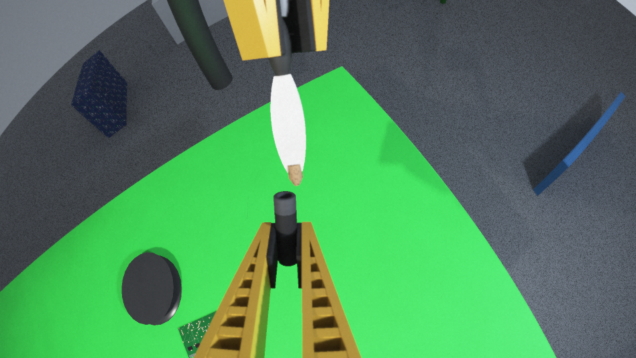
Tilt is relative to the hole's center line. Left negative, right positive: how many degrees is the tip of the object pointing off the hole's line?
6°
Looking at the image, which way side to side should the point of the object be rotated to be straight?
Left
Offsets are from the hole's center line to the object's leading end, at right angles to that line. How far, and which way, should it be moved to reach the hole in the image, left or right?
4.8 mm left
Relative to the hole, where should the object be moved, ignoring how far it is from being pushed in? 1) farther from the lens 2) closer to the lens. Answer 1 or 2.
1
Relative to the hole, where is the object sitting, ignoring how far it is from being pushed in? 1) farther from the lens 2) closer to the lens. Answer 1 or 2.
2
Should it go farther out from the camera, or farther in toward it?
Farther out from the camera, 3.8 mm.
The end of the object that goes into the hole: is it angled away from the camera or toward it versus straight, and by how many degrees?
Away from the camera, 4°
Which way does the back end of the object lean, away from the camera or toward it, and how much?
Toward the camera, 4 degrees.
